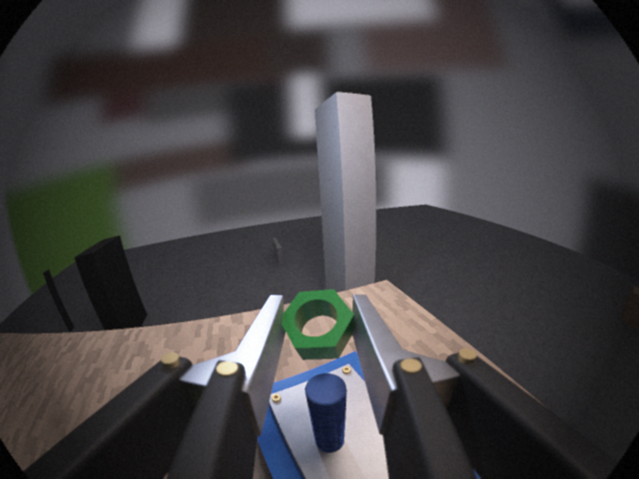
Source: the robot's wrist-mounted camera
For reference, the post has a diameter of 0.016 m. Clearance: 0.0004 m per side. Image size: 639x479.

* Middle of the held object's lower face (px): x=321, y=332
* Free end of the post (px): x=325, y=387
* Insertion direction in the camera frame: [0.07, 0.94, 0.34]
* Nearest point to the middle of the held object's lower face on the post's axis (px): x=324, y=376
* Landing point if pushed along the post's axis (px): x=322, y=344
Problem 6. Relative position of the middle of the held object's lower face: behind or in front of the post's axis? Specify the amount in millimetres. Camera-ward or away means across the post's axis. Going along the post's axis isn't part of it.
Behind, 24 mm
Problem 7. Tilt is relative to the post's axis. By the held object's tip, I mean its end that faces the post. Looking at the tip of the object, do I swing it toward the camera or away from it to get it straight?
Toward
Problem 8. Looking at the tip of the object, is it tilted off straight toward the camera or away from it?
Away
